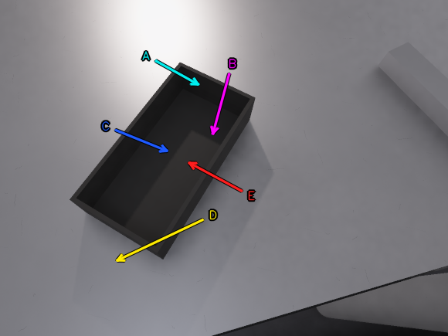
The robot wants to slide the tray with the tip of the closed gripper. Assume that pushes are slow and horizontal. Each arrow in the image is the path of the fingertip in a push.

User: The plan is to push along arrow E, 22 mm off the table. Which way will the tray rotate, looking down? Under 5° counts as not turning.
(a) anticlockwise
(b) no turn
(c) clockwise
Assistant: b
